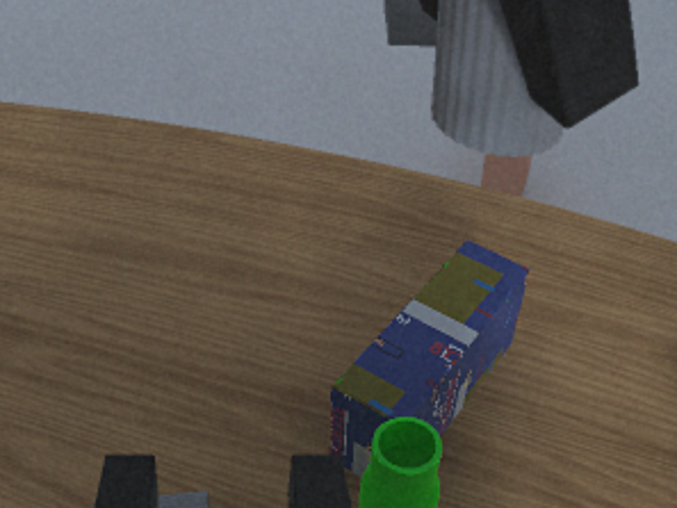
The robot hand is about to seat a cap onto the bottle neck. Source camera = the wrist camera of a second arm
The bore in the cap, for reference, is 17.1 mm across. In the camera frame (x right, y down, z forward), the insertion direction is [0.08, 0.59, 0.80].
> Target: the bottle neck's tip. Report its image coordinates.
(407, 444)

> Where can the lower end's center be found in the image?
(497, 119)

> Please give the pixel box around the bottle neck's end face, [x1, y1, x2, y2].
[372, 415, 442, 473]

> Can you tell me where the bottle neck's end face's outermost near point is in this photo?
(401, 473)

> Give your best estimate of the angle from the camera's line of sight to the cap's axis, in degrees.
59.0 deg

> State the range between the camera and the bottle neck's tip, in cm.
18.5 cm

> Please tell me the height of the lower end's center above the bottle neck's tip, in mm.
83.8 mm

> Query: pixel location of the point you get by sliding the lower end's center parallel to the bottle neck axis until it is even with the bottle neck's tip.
(440, 438)

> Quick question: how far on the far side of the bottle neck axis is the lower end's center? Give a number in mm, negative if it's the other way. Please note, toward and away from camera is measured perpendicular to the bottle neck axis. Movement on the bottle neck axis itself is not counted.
+3.2

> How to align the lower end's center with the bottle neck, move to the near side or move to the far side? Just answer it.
near side
